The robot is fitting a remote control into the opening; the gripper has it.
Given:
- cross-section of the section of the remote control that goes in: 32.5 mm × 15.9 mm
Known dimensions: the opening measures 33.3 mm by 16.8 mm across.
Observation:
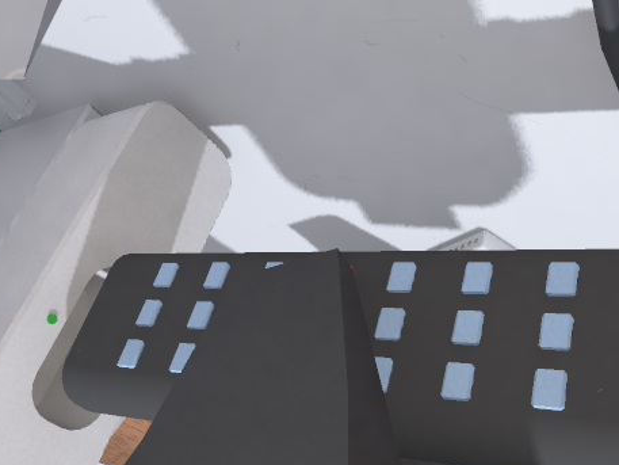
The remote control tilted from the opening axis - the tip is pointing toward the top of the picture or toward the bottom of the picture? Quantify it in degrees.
up, 0.2°

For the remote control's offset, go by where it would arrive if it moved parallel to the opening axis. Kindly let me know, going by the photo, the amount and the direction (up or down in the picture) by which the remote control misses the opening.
Up, 3 mm

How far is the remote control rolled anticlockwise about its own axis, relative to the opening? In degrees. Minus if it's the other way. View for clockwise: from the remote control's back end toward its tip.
0.0

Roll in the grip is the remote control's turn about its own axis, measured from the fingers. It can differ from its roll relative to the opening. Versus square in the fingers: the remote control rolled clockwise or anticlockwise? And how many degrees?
0.0°

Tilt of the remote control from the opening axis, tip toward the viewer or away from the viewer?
toward

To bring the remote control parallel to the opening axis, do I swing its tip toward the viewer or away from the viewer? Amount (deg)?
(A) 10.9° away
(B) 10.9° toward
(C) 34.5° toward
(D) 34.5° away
A

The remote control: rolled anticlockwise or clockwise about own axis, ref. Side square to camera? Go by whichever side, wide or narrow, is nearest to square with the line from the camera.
clockwise

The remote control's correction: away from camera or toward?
Toward the camera.

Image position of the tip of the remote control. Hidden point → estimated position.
(110, 330)

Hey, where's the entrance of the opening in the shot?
(95, 346)

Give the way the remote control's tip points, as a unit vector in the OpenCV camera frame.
[-0.87, 0.02, 0.49]

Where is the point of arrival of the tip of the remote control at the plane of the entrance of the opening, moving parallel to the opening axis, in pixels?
(104, 329)

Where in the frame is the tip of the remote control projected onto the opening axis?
(101, 346)
